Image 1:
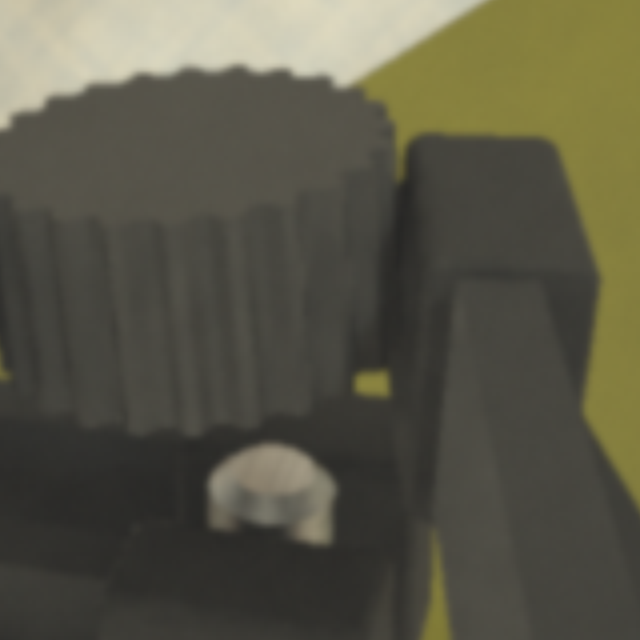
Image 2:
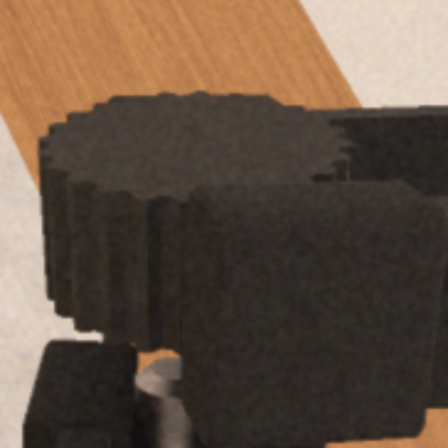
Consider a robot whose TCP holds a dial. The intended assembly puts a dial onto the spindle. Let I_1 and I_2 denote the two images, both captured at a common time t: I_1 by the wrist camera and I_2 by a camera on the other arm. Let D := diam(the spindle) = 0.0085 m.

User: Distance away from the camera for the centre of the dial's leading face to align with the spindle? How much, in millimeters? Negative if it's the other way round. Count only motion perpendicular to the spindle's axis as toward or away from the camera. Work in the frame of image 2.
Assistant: 5.1
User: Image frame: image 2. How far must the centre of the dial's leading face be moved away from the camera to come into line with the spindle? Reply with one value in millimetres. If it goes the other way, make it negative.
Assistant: 5.1
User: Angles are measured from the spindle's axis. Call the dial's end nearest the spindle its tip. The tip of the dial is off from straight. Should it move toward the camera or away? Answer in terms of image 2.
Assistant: toward
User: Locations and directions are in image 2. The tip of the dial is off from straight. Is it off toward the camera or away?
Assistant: away
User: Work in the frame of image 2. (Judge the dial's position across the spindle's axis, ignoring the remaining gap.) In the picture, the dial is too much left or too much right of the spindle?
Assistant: Too much right
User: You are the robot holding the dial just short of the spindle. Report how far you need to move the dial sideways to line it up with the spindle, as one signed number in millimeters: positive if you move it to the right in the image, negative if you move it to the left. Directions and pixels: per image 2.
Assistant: -1.0 mm
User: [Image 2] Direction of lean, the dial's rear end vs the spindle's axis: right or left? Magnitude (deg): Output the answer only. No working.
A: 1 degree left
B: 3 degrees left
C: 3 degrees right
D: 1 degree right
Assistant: B
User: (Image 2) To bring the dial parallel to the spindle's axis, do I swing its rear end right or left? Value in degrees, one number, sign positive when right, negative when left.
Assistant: 3
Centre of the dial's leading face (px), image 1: (201, 332)
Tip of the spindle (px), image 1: (272, 469)
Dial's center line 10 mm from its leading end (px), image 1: (187, 195)
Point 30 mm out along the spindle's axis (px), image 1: (291, 73)
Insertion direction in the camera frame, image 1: [-0.01, 0.89, 0.45]
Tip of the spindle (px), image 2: (177, 368)
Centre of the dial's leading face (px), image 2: (193, 283)
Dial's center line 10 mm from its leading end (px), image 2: (193, 183)
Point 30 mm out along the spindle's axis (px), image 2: (194, 65)
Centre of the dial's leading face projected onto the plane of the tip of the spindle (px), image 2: (187, 389)
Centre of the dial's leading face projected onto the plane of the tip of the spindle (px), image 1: (198, 465)
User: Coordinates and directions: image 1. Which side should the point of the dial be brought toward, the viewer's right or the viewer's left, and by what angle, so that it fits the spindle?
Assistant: The viewer's left, 7°
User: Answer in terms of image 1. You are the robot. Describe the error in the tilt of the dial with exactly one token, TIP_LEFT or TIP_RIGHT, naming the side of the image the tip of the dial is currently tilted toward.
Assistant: TIP_RIGHT
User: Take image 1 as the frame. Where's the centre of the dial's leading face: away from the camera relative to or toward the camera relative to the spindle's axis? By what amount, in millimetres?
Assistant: Away, 0.2 mm
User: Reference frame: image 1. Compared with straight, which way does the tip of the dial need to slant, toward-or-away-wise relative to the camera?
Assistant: Away from the camera
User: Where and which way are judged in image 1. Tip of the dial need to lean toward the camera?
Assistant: No
